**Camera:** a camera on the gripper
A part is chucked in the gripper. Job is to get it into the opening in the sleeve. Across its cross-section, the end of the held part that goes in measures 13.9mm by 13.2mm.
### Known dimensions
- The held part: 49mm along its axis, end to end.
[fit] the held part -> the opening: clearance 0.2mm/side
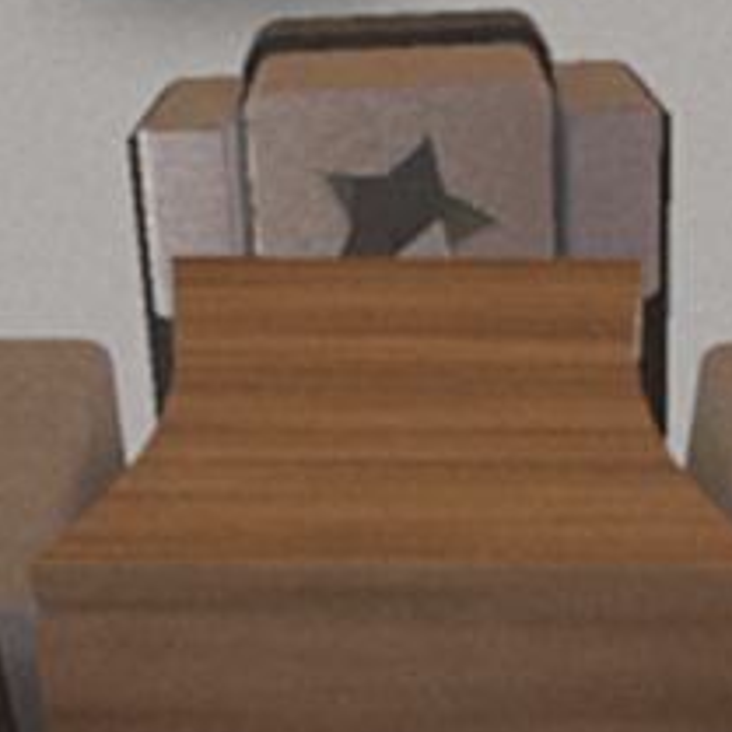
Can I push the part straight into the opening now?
No. Twist the part 3° anticlockwise, as seen from its rear end. Then push it straight in.
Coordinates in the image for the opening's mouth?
[403, 225]
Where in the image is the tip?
[406, 312]
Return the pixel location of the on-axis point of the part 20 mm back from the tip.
[406, 436]
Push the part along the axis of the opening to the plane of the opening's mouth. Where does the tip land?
[403, 224]
